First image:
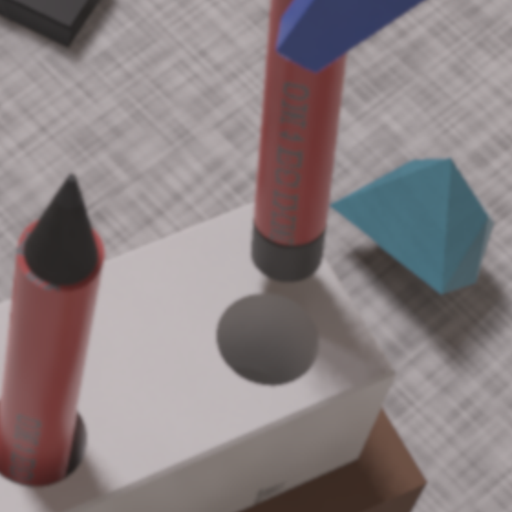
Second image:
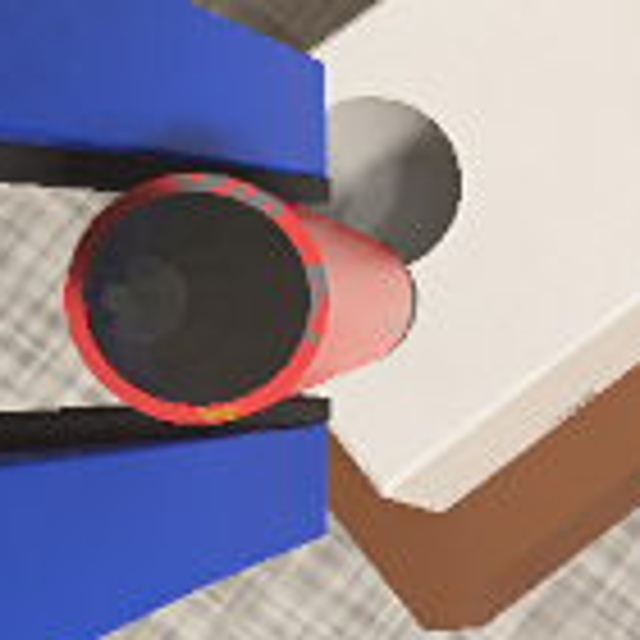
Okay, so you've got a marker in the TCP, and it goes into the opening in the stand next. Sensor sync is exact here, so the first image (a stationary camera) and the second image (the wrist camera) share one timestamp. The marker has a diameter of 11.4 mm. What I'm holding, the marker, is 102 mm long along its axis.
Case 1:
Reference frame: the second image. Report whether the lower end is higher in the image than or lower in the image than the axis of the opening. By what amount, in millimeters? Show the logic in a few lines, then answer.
Lower end at (349, 299), opening at (369, 184)
Gap along the axis ≈ 6.2 mm
Pushed straight in, it lands at (364, 310)
Its miss has a component of 125.7 px toward the bottom of the picture
Scale that way ≈ 11.0 px/mm
Offset = 125.7 / 11.0 = 11.4 mm
Final answer: Lower, 11.4 mm
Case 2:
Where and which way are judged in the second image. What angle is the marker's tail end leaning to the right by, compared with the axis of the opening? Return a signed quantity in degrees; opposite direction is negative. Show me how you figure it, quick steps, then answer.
Lower end at (349, 299)
50 mm back along its center line: (283, 299)
If it were straight, that would be at (182, 176)
The difference has a component of 101.8 px to the right
At about 16.66 px/mm, that's 101.8 / 16.66 = 6.1 mm
Its tail end leans asin(6.1 / 50) = 7° that way, so its lower end points to the left
Final answer: 7
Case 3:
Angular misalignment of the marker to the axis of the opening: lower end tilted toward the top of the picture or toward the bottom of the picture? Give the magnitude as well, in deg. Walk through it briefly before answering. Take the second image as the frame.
Lower end at (349, 299)
50 mm back along its center line: (283, 299)
If it were straight, that would be at (182, 176)
The difference has a component of 118.4 px toward the bottom of the picture
At about 15.96 px/mm, that's 118.4 / 15.96 = 7.4 mm
Its tail end leans asin(7.4 / 50) = 9° that way, so its lower end points toward the top of the picture
Final answer: Up, 9°
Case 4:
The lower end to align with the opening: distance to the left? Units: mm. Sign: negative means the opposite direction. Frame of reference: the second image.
-0.1
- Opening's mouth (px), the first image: (267, 339)
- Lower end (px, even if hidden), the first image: (286, 258)
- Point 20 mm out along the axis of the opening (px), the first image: (288, 277)
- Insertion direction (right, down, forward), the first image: [-0.08, 0.50, 0.86]
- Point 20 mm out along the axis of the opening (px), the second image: (320, 132)
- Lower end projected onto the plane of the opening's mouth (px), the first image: (279, 277)
